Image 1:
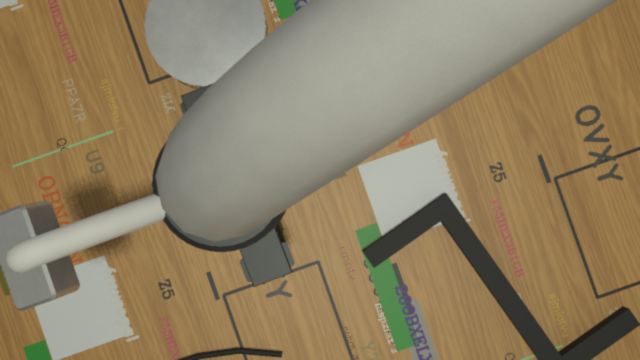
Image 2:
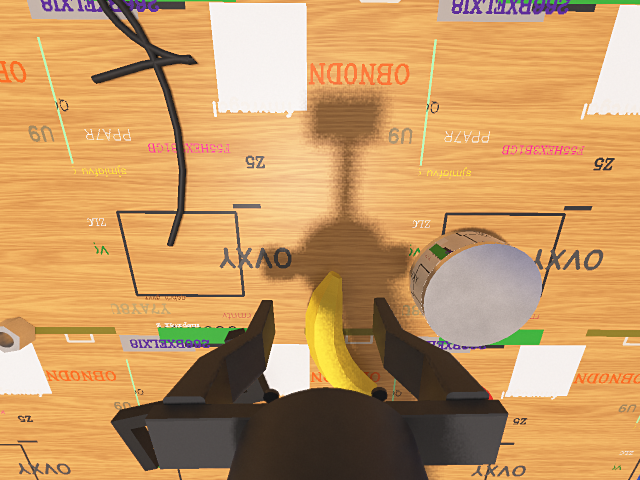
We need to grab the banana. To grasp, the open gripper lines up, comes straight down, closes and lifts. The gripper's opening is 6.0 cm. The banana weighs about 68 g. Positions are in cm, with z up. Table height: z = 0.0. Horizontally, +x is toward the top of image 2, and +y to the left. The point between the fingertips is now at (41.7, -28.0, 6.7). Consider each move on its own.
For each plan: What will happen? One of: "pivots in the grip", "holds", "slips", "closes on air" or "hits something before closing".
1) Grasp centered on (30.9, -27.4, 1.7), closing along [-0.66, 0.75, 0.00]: hits something before closing
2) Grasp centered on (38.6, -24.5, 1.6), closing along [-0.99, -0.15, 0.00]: closes on air
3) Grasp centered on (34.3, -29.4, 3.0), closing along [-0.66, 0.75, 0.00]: closes on air
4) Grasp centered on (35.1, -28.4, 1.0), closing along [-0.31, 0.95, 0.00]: holds
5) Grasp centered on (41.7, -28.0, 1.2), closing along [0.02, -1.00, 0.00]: slips
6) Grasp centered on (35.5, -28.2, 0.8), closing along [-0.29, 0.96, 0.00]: holds
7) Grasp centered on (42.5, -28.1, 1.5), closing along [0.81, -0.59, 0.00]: hits something before closing
